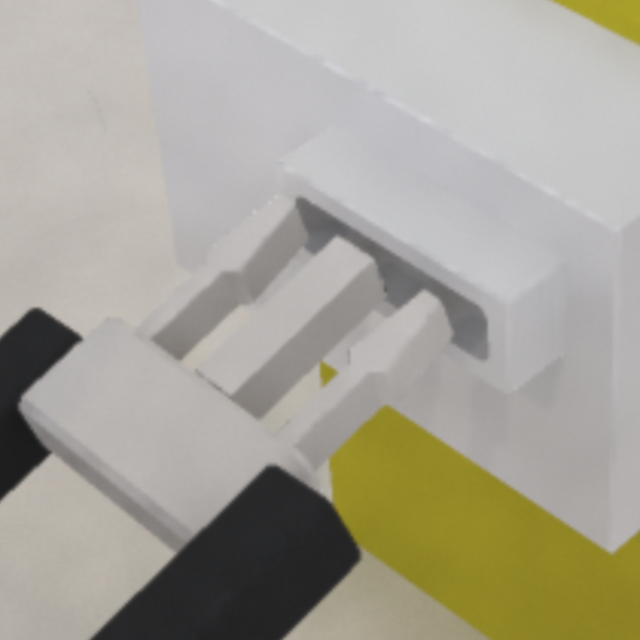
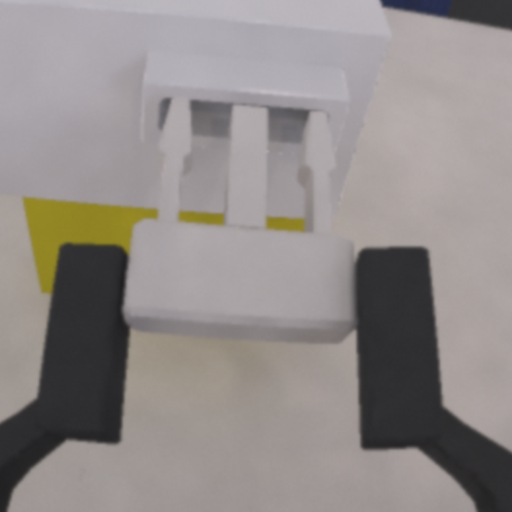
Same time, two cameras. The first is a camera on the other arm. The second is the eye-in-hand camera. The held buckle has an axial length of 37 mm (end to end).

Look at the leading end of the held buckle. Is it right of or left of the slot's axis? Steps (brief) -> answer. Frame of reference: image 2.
Leading end at (248, 115), slot at (243, 122)
Gap along the axis ≈ 3.7 mm
Pushed straight in, it lands at (247, 102)
Its miss has a component of 4.8 px right
Scale that way ≈ 5.79 px/mm
Offset = 4.8 / 5.79 = 0.8 mm
Final answer: right
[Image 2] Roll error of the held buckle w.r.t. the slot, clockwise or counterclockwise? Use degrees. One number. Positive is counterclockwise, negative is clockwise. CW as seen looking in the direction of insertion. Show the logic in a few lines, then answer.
Across its leading end, its midline runs from (171, 108) to (323, 123)
Matched to the slot, that would run from (171, 108) to (323, 123)
So it's rolled about 0°
Final answer: 0
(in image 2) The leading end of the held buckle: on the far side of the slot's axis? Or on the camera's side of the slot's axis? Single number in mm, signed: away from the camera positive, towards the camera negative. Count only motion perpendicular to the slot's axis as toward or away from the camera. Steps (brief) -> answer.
Image 2: leading end at (248, 115), slot at (243, 122)
Image 1: leading end at (364, 263), slot at (389, 277)
Let g be the gap along the axis, d the offset away from image 2's camera, and s the offset to the right in image 2
s ≈ 0.8 mm
In image 2 it looks -1.0 mm out along the axis: 0.65 g + 0.76 d = -1.0
In image 1 it looks -2.7 mm across the axis (down is positive): 0.74 d + 0.67 s = -2.7
Solving: g = 3.6 mm, d = -4.4 mm
Final answer: -4.4
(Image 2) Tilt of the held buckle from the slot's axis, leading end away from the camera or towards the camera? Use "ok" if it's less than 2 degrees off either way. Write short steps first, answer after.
If it were straight, the held buckle would be seen about 40° from end-on
It's seen about 55° from end-on
Its tail end leans 55 - 40 = 15° away from the camera, so its leading end points towards the camera
Final answer: towards
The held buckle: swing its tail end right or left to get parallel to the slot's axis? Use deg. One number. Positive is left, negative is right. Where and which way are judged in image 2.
-3
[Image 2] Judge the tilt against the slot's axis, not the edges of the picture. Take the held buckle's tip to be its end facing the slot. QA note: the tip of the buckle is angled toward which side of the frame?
Right
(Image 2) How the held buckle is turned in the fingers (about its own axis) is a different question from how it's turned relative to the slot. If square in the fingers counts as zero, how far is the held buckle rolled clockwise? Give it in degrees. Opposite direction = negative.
10
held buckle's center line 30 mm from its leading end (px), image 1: (166, 453)
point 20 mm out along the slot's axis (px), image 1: (256, 371)
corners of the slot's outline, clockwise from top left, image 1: (293, 191), (487, 311), (489, 366), (299, 246)
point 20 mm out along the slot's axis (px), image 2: (245, 207)
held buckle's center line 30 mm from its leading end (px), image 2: (241, 287)
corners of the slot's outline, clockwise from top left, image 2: (159, 96), (331, 111), (322, 145), (157, 132)
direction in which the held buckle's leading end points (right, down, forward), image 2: [0.00, -0.81, 0.59]
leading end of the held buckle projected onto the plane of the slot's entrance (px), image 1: (388, 247)
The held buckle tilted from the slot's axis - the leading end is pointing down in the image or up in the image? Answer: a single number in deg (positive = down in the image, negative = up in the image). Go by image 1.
-8
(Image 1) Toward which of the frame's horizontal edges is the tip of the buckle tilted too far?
Toward the top edge
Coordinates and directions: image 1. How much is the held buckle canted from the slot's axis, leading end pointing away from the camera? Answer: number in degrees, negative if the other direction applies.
-12
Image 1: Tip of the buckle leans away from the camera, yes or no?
No
